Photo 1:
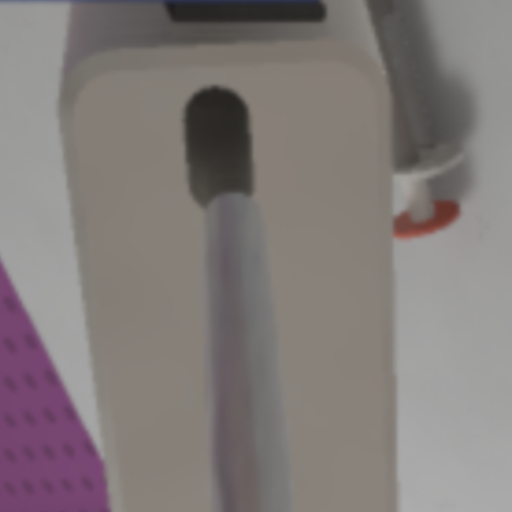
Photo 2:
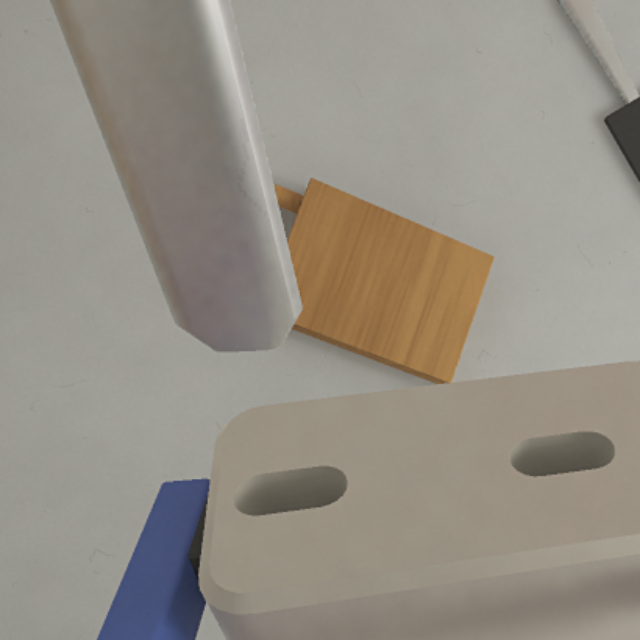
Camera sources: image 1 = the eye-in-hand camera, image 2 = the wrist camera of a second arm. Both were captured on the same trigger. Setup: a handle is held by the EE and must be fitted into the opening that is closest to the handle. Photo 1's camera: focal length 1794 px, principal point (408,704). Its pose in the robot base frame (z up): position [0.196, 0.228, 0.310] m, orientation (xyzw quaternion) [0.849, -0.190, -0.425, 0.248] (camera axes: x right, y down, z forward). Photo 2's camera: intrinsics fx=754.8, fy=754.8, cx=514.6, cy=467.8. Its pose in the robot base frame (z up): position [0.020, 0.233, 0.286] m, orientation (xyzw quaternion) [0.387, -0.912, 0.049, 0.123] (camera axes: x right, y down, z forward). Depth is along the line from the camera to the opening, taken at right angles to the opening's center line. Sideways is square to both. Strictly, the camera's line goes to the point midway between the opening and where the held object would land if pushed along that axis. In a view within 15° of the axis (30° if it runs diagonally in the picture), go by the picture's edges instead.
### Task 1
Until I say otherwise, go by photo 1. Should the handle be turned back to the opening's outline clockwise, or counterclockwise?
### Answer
counterclockwise
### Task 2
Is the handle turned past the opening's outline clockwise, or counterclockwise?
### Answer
clockwise
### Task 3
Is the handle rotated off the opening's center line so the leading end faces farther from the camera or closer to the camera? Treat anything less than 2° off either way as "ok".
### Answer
ok
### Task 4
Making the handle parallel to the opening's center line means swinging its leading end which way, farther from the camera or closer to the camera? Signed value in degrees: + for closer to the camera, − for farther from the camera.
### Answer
0
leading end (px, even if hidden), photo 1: (231,240)
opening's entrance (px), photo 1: (219,151)
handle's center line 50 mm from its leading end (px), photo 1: (250,485)
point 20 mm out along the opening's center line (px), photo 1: (223,220)
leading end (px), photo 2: (247,341)
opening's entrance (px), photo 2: (291,490)
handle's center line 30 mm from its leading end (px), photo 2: (159,57)
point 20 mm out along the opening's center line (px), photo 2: (254,376)
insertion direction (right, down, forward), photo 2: [0.00, 0.69, 0.72]
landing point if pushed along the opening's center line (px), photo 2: (293,486)
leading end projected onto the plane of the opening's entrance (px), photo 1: (224,154)
